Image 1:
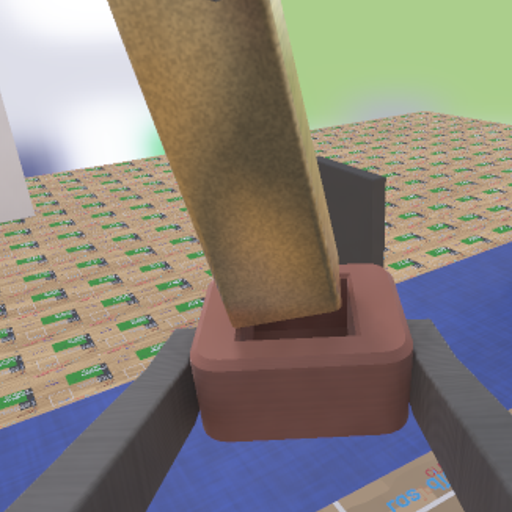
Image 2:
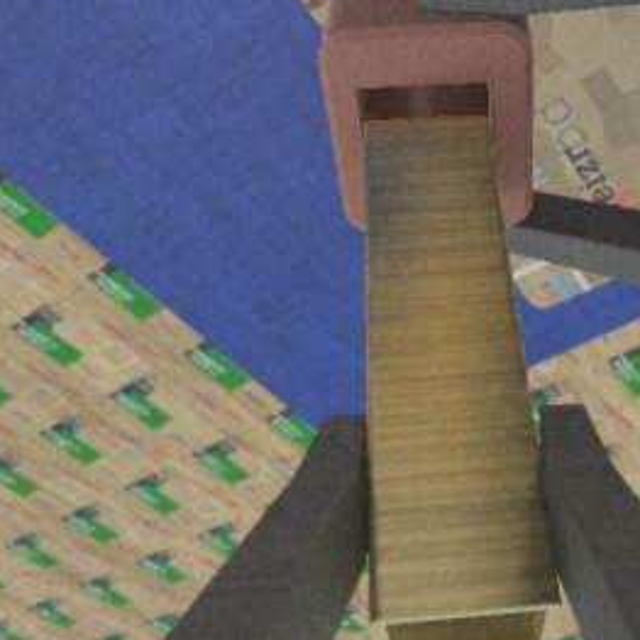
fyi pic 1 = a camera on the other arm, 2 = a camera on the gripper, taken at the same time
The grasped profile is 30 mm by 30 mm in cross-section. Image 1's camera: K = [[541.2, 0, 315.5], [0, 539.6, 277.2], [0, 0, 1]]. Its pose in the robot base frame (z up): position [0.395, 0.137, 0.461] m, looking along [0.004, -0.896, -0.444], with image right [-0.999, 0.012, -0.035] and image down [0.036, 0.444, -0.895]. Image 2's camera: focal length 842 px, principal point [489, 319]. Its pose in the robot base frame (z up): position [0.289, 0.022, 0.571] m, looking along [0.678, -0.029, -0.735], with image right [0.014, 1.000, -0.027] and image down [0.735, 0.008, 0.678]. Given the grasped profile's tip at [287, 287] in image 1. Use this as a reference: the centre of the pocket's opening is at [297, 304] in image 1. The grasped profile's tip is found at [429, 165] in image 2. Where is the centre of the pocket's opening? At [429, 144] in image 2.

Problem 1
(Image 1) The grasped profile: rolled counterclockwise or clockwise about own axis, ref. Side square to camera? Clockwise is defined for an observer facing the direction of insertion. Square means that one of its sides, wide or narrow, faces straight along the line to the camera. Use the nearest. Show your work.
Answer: Across its tip, its midline runs from [237, 296] to [339, 277]
Square to the camera, that would run from [236, 302] to [338, 272]
So it's rolled about 11° clockwise
Answer: Clockwise

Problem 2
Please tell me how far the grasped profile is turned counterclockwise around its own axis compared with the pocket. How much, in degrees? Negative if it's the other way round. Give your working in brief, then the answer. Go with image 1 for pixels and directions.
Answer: Across its tip, its midline runs from [237, 296] to [339, 277]
Matched to the pocket, that would run from [236, 297] to [339, 276]
So it's rolled about 2° clockwise
Answer: -2

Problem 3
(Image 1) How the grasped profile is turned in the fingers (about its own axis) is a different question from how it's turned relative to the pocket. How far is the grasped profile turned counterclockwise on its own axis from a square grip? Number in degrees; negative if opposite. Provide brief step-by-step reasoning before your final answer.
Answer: Across its tip, its midline runs from [237, 296] to [339, 277]
Square in the fingers, that would run from [236, 297] to [339, 276]
So it's rolled about 2° clockwise
Answer: -2

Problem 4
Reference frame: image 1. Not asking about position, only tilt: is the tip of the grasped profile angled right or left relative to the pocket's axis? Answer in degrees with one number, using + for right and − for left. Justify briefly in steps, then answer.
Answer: Tip at [287, 287]
50 mm back along its center line: [237, 116]
If it were straight, that would be at [274, 107]
The difference has a component of 38.1 px left
At about 4.25 px/mm, that's 38.1 / 4.25 = 9.0 mm
Its rear end leans asin(9.0 / 50) = 10° that way, so its tip points right
Answer: 10

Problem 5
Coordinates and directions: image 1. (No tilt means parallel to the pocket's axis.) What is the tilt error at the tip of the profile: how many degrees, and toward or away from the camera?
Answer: 3° away from the camera
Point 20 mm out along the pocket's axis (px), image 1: [293, 242]
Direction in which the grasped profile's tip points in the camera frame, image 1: [0.21, 0.81, 0.54]
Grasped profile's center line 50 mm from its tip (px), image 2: [441, 326]
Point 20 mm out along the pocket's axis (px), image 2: [428, 189]
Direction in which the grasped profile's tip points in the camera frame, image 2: [-0.10, -0.79, 0.60]
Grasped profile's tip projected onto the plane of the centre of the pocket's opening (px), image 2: [429, 153]
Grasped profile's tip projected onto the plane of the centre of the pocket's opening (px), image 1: [289, 303]
